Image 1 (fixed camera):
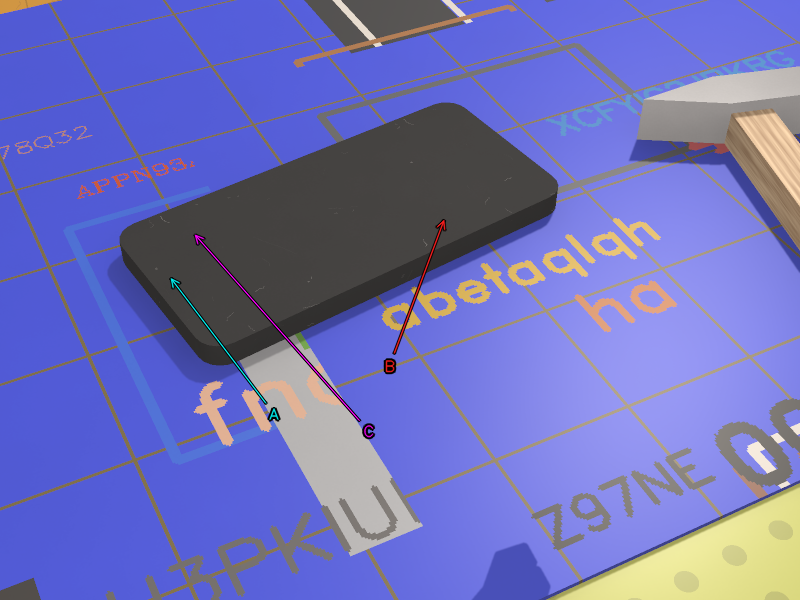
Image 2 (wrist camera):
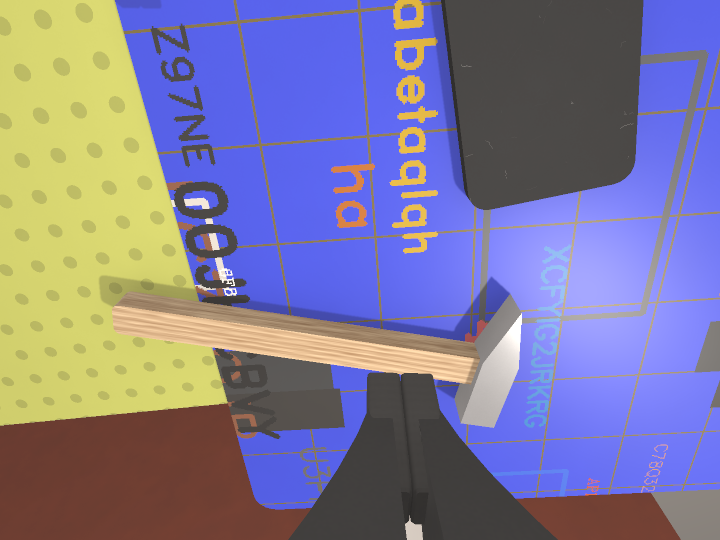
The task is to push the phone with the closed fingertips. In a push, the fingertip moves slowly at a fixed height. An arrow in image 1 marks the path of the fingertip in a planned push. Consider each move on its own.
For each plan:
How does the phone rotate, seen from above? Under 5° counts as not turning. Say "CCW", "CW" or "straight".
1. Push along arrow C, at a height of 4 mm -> CW
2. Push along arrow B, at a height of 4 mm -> CCW
